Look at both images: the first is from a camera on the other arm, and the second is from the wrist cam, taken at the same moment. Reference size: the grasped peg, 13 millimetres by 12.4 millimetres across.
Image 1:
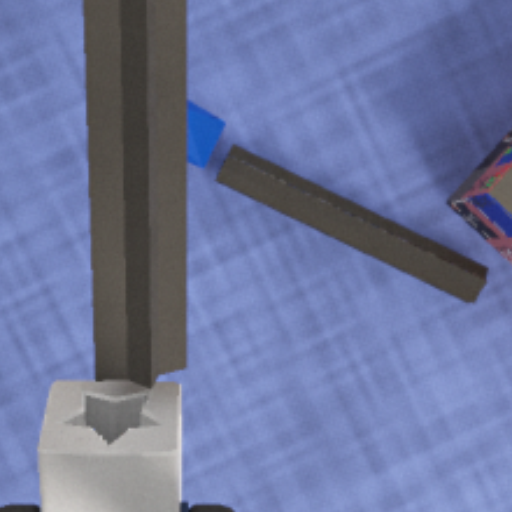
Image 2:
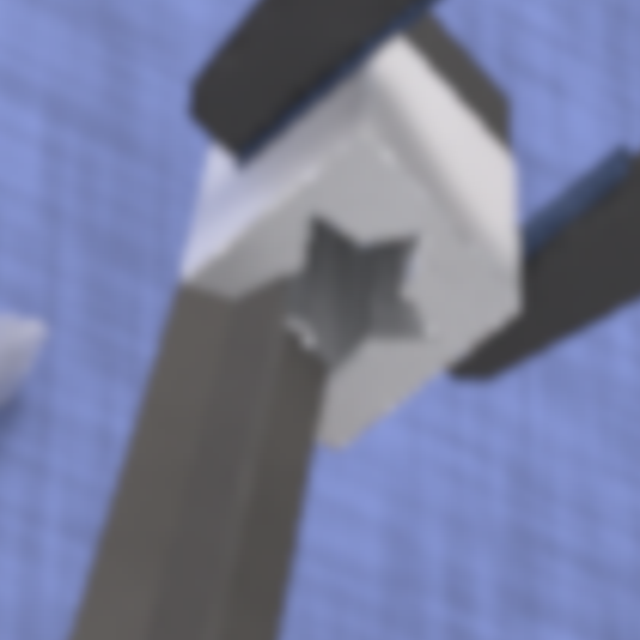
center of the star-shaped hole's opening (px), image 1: [112, 414]
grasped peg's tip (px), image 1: [137, 368]
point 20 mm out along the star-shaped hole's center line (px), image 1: [109, 276]
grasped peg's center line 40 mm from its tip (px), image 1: [132, 76]
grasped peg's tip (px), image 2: [240, 345]
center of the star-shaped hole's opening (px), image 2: [348, 296]
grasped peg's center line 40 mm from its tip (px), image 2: [178, 591]
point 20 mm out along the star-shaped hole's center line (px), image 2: [339, 394]
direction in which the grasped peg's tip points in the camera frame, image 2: [0.12, -0.42, 0.90]
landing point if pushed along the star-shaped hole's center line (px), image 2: [242, 332]
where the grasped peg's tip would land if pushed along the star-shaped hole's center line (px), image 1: [137, 385]
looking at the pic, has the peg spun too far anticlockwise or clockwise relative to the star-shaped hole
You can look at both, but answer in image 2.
anticlockwise
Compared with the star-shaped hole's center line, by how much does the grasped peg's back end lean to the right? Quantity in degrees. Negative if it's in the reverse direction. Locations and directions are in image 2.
-2
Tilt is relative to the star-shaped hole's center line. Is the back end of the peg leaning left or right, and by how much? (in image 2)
Left, 2°
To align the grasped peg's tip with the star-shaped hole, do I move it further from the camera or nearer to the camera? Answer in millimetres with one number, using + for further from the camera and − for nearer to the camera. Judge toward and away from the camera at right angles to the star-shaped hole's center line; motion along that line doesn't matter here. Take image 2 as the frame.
-4.0
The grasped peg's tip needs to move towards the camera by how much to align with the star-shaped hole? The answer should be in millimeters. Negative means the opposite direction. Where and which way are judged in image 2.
4.0
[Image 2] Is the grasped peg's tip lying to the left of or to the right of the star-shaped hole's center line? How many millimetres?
left, 7.4 mm
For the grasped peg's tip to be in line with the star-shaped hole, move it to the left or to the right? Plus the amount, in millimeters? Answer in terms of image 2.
right, 7.4 mm
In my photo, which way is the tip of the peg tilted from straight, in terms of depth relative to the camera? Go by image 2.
Toward the camera
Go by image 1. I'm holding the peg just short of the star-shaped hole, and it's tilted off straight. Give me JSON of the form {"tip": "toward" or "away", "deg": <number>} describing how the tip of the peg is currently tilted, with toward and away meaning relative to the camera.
{"tip": "toward", "deg": 3}
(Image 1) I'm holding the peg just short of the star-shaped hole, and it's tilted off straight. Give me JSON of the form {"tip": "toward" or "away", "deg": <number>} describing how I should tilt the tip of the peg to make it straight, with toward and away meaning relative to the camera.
{"tip": "away", "deg": 3}
